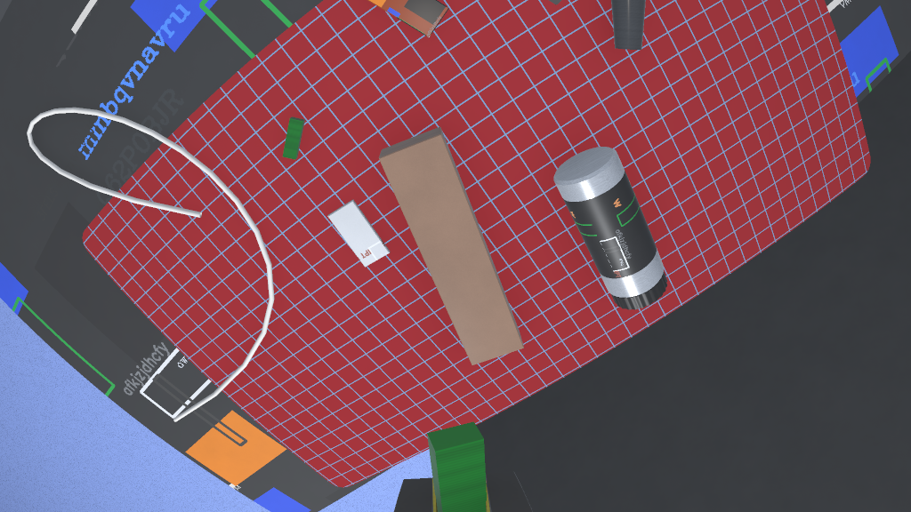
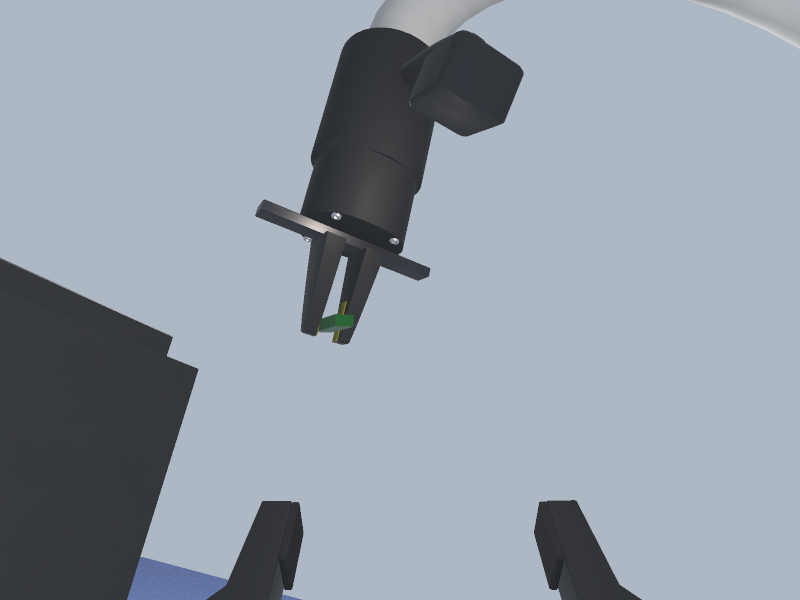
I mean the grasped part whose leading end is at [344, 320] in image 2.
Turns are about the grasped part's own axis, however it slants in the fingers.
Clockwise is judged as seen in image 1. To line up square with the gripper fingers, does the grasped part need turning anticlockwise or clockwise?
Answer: clockwise
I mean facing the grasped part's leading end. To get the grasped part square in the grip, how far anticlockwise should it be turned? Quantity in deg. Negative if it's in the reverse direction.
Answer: -15
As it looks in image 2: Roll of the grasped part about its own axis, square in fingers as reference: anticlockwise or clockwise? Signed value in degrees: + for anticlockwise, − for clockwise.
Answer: 15
